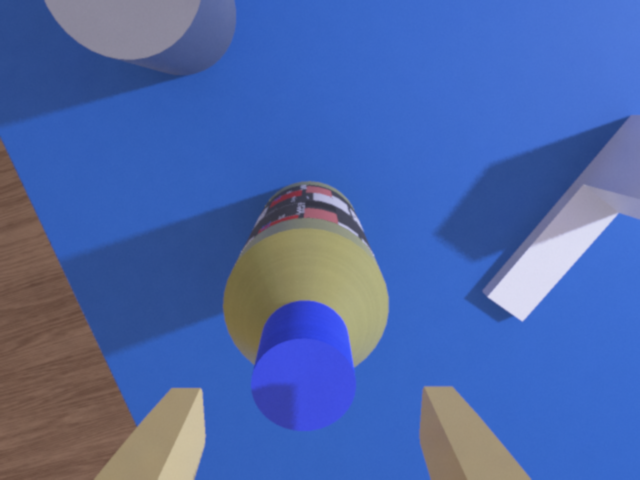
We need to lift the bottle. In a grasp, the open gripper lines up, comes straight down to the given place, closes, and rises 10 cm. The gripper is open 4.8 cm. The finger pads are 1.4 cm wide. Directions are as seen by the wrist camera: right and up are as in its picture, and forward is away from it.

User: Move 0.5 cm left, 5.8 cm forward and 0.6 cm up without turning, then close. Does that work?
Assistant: Yes.
